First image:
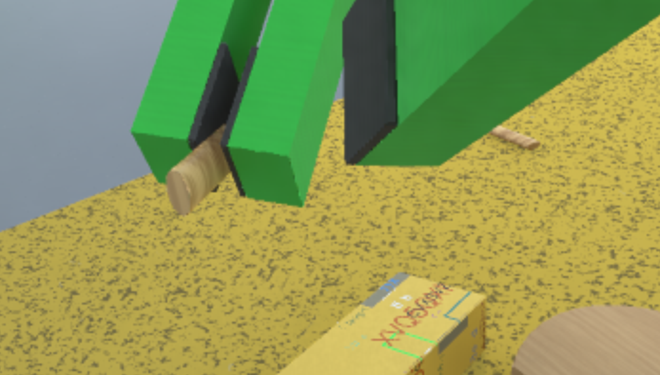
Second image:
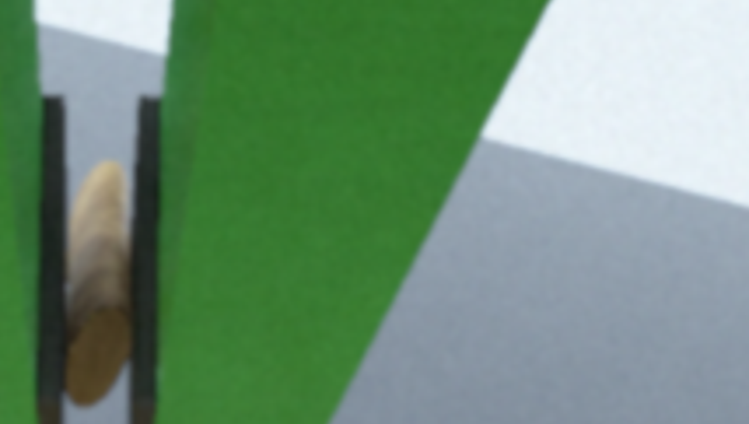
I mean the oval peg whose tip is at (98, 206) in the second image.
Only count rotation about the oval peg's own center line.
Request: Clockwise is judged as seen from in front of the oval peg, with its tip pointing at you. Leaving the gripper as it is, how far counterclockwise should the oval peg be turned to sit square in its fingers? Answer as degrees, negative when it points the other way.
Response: -18
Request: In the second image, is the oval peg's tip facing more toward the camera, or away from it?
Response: Away
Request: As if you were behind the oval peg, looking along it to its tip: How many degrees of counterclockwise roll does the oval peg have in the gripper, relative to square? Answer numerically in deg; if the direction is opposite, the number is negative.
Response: -18
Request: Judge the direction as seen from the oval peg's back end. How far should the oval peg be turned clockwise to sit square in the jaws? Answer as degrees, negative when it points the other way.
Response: -18
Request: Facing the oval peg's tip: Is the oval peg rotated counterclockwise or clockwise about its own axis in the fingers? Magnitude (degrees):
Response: Counterclockwise, 18°
